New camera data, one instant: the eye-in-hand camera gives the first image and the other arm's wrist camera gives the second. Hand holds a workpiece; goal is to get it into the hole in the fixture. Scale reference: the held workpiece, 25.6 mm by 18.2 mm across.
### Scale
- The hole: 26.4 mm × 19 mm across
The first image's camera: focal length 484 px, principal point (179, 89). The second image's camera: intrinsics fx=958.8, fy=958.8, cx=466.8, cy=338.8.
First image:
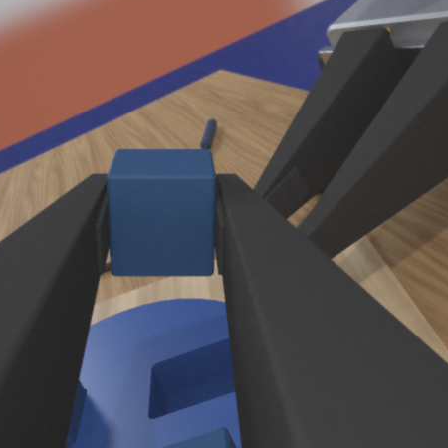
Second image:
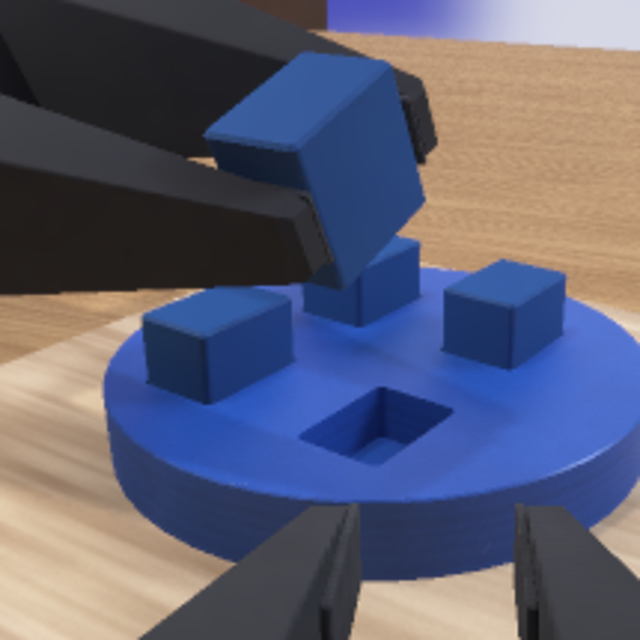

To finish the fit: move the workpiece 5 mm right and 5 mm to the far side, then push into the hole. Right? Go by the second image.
No. Tilt the workpiece's top 14 deg right and 18 deg to the far side, pivoting on its bottom. Then make that move, and slide it straight in.
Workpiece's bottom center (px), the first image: (163, 256)
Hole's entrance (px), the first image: (193, 376)
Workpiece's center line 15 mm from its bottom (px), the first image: (162, 204)
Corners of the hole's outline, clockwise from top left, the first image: (151, 364), (233, 336), (240, 389), (147, 421)
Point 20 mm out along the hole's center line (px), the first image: (165, 319)
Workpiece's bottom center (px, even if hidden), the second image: (345, 236)
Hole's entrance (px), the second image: (378, 423)
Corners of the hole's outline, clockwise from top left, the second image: (293, 437), (379, 385), (458, 410), (376, 468)
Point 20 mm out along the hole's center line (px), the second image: (377, 326)
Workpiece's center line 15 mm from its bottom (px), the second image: (320, 161)
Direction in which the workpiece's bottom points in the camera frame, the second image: [0.18, 0.72, 0.67]
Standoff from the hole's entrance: 39 mm
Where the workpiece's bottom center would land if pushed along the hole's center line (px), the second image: (350, 437)
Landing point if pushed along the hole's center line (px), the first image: (217, 370)
